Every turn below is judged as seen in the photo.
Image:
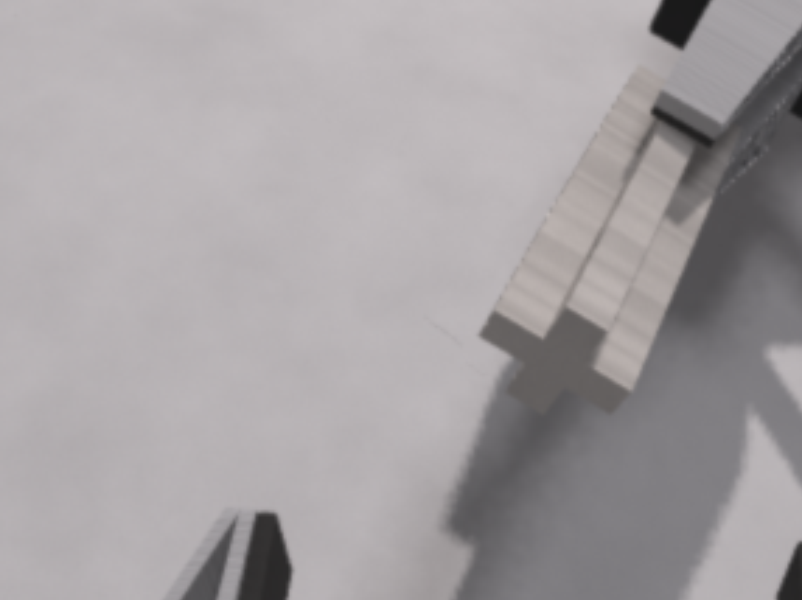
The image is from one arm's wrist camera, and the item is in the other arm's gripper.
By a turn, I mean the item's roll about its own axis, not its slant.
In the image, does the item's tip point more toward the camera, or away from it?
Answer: toward

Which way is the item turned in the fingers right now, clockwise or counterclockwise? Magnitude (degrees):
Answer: 7° clockwise
